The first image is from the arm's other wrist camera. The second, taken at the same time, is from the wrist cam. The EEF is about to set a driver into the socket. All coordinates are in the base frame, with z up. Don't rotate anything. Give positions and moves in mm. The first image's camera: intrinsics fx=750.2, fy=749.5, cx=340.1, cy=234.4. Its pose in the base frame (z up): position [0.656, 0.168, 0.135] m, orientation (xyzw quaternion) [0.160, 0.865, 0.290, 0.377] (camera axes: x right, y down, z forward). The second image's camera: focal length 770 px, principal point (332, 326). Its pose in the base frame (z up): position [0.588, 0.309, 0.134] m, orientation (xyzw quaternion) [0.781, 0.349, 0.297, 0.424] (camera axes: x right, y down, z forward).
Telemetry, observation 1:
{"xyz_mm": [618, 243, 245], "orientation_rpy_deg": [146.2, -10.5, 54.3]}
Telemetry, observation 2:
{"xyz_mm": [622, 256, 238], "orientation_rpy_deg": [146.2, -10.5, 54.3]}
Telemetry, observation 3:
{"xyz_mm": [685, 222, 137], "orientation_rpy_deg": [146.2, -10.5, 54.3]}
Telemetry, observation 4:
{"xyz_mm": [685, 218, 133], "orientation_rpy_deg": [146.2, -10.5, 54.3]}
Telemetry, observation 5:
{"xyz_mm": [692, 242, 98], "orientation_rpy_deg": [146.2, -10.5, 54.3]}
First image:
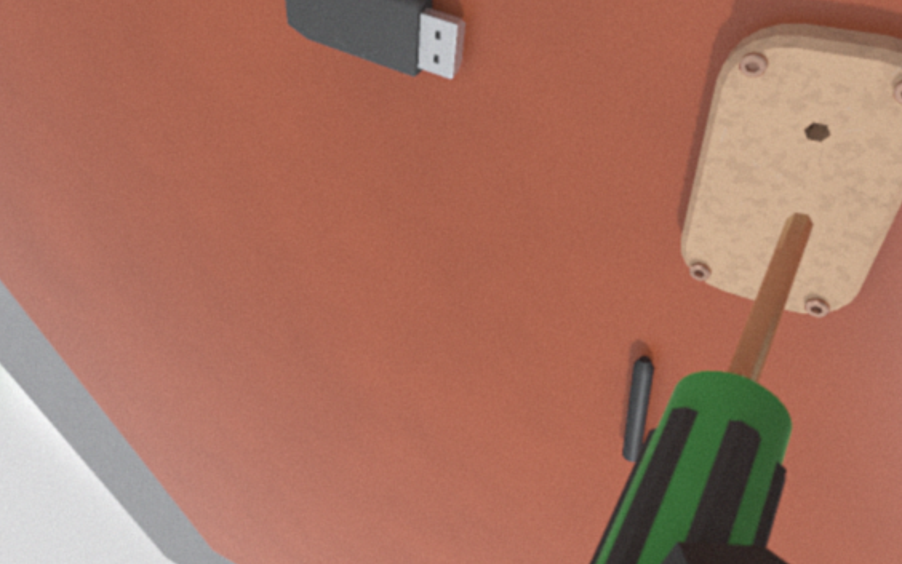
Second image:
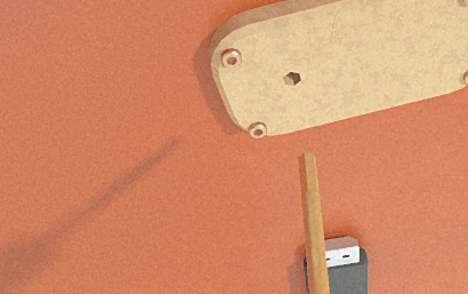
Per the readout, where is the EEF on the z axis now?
98 mm
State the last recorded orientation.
[146.2, -10.5, 54.3]
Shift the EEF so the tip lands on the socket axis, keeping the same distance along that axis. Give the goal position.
[694, 241, 98]
